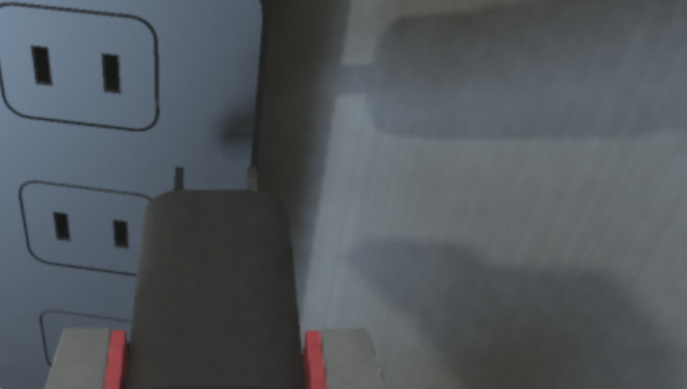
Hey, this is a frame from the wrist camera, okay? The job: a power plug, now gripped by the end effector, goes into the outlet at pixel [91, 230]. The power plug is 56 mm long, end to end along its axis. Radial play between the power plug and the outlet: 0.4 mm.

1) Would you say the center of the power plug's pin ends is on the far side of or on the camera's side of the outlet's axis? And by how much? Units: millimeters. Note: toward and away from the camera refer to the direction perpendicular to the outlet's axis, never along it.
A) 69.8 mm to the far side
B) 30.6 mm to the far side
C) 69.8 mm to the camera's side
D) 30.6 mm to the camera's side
D

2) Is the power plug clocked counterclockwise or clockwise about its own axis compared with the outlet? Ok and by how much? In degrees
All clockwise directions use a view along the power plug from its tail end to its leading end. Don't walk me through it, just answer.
Counterclockwise, 2 deg

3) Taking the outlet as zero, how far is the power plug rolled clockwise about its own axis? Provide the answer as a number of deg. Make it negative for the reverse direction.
-2

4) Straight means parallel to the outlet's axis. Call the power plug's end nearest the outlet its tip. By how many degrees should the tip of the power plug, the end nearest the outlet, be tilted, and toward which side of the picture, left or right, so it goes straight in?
8° to the right

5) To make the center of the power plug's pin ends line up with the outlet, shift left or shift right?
Left

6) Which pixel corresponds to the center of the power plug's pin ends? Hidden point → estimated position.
[215, 179]

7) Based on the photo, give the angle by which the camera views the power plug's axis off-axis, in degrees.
39 deg

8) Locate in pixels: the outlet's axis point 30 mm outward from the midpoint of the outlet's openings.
[48, 340]

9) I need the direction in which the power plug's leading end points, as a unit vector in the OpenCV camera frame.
[0.00, -0.67, 0.74]

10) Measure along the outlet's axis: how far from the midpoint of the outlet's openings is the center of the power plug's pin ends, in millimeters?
8.2 mm

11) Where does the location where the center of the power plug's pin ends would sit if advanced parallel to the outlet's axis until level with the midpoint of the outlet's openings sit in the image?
[222, 152]
